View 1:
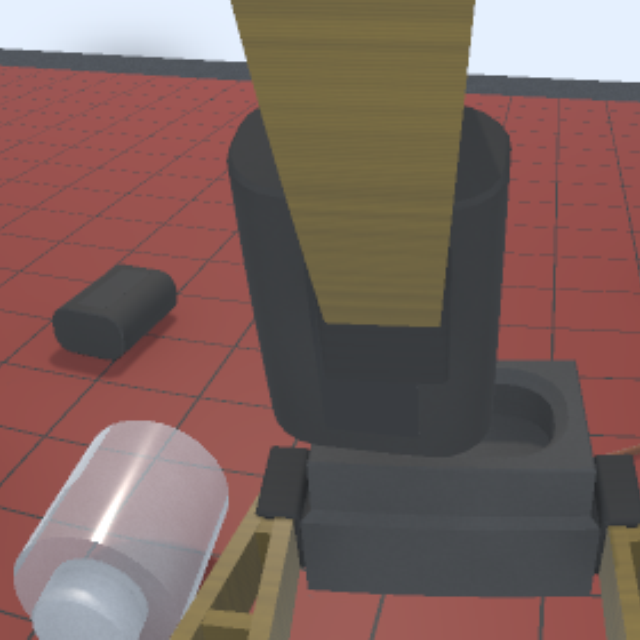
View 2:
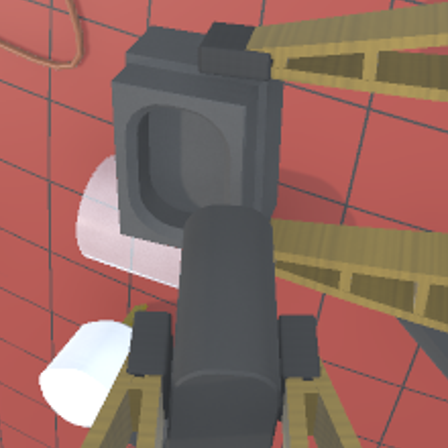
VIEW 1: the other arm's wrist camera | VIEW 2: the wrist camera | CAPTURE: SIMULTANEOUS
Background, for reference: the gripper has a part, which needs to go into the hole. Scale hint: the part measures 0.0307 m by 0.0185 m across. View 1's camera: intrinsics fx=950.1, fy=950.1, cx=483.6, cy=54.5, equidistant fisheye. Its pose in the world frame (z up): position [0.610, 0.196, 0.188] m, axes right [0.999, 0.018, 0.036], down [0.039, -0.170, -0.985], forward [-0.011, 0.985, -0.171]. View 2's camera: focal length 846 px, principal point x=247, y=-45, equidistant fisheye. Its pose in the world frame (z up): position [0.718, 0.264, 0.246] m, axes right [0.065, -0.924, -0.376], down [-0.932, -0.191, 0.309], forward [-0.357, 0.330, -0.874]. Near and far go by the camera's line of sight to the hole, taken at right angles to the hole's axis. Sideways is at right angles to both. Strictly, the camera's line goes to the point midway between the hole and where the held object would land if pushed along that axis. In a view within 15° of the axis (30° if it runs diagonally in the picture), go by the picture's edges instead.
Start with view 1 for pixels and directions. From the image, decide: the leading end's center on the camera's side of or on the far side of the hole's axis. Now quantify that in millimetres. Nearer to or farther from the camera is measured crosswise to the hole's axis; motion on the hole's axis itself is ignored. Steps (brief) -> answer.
View 1: leading end at x=383, y=400, hole at x=452, y=408
View 2: leading end at x=225, y=259, hole at x=177, y=177
Let g be the gap along the axis, d the offset away from view 1's camera, and s the offset to the right in view 1
s ≈ -10.3 mm
In view 1 it looks 0.9 mm out along the axis: 0.8 g + 0.6 d + 0.02 s = 0.9
In view 2 it looks 18.1 mm across the axis (right is positive): -0.87 d - 0.49 s = 18.1
Solving: g = 12.6 mm, d = -15.0 mm
Answer: 15.0 mm to the camera's side

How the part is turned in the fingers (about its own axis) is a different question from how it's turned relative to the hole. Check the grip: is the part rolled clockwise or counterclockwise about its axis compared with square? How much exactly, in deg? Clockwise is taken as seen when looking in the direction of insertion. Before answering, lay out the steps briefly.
Across its leading end, its midline runs from x=280, y=388 to x=489, y=409
Square in the fingers, that would run from x=279, y=394 to x=489, y=403
So it's rolled about 4° clockwise
Answer: 4° clockwise

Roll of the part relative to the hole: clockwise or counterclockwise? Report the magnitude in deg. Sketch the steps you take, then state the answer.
Across its leading end, its midline runs from x=280, y=388 to x=489, y=409
Matched to the hole, that would run from x=279, y=394 to x=489, y=403
So it's rolled about 4° clockwise
Answer: 4° clockwise

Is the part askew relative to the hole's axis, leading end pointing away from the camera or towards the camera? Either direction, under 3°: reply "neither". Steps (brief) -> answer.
Leading end at x=383, y=400
10 mm back along its center line: x=380, y=355
If it were straight, that would be at x=382, y=341
The difference has a component of 11.9 px towards the camera
At about 4.02 px/mm, that's 11.9 / 4.02 = 3.0 mm
Its tail end leans asin(3.0 / 10) = 17° that way, so its leading end points away from the camera
Answer: away

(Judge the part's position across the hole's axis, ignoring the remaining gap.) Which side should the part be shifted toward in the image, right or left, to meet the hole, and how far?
Right, 10.3 mm

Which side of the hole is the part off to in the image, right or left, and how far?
Left, 10.3 mm

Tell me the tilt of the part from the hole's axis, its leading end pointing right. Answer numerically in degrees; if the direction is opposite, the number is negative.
1

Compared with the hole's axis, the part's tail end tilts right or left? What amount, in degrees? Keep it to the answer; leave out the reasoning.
1° left
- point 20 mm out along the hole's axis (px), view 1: x=454, y=303
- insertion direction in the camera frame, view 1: [-0.03, 0.96, 0.26]
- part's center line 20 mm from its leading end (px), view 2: x=223, y=325
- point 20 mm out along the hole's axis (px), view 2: x=142, y=229
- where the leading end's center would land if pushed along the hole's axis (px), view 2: x=242, y=225
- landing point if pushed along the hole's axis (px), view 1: x=385, y=467
